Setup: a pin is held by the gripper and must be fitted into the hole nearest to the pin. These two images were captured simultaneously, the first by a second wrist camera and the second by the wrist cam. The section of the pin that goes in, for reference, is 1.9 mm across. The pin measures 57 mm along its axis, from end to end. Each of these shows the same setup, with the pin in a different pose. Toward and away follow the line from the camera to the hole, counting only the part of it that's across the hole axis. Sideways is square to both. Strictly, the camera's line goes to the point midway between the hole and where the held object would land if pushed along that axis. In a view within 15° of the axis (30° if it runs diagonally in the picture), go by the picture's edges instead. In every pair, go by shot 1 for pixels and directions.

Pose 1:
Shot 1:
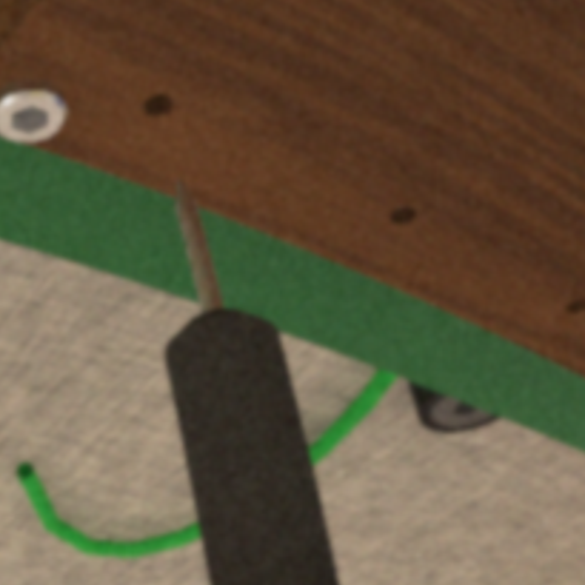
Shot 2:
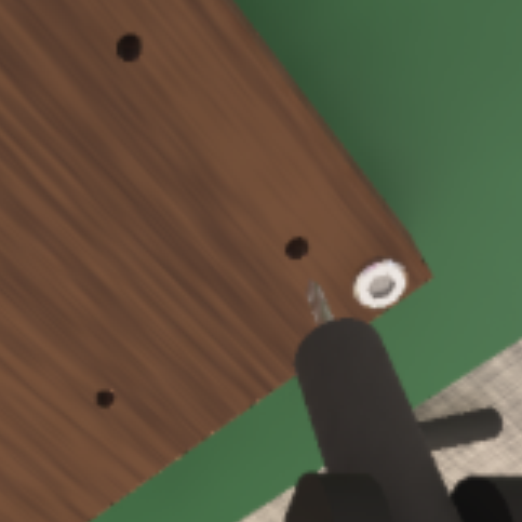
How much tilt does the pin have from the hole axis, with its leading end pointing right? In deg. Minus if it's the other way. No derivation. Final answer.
0

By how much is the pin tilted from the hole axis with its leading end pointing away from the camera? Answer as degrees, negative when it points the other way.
0

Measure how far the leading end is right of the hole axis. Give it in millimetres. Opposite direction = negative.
0.0

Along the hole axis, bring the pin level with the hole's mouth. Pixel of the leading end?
[158, 107]

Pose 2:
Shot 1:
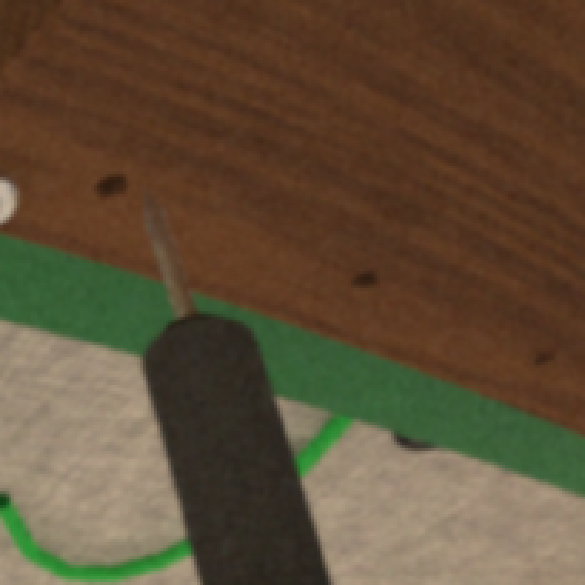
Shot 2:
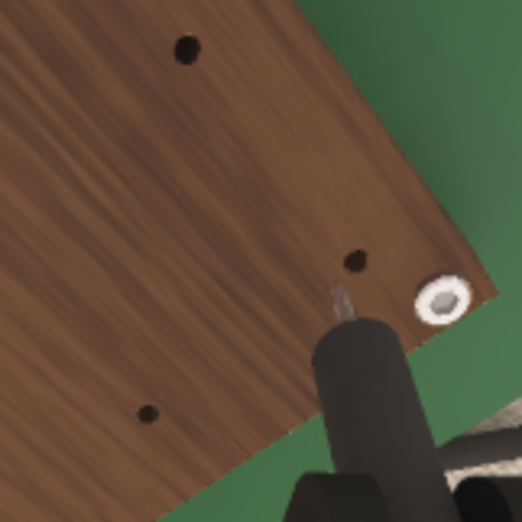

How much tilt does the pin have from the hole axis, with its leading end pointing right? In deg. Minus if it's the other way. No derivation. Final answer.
-2

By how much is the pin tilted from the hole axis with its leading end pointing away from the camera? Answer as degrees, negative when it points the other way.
0

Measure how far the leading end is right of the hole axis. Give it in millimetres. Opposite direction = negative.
2.8

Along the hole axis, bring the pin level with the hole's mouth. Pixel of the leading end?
[139, 170]

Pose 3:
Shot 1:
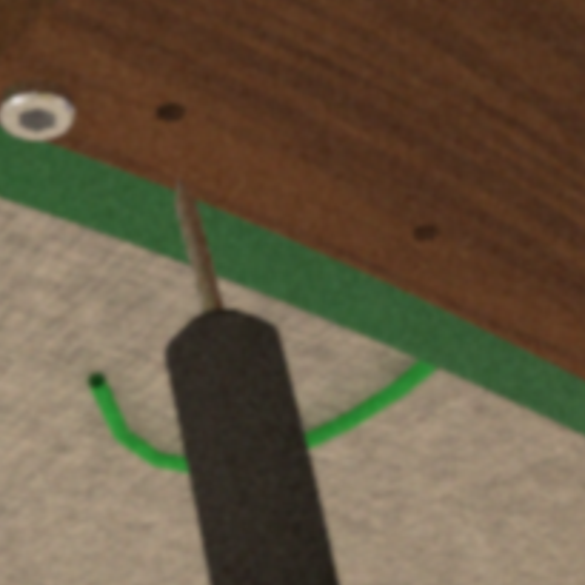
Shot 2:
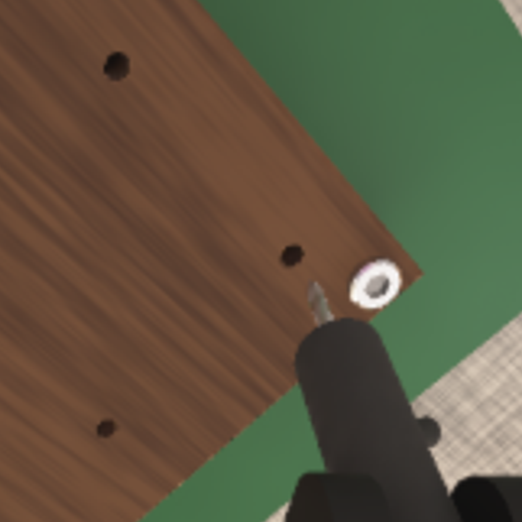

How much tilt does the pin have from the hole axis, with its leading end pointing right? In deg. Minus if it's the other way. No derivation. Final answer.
-8

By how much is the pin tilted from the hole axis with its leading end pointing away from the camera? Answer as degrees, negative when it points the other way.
4

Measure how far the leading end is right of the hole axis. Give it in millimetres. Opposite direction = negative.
0.1

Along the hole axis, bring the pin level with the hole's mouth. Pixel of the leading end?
[172, 113]

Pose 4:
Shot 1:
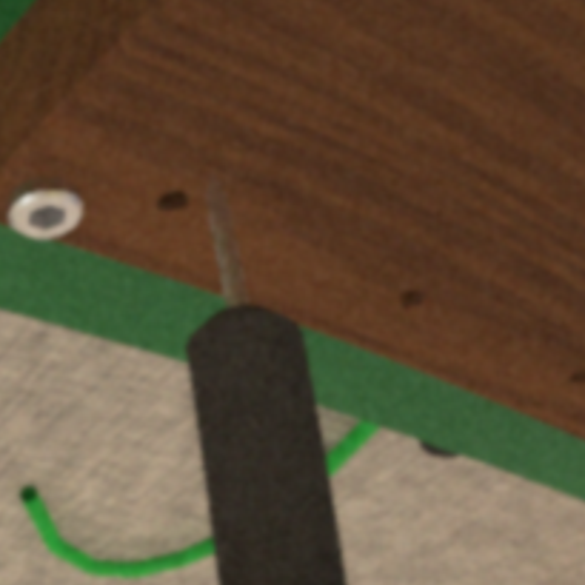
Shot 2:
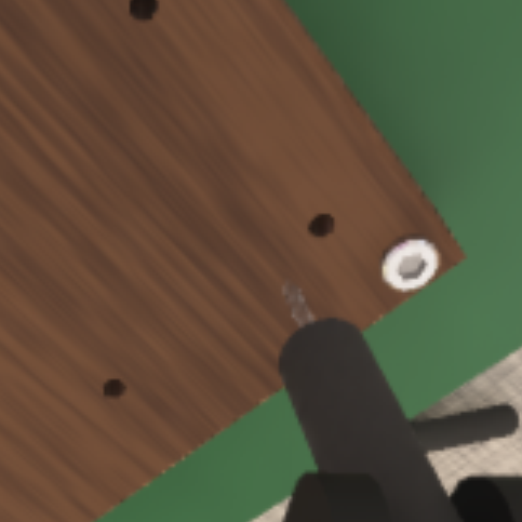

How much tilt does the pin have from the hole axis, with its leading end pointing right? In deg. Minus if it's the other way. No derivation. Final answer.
3

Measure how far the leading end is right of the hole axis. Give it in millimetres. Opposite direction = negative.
4.1

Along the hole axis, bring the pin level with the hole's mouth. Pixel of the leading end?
[205, 154]
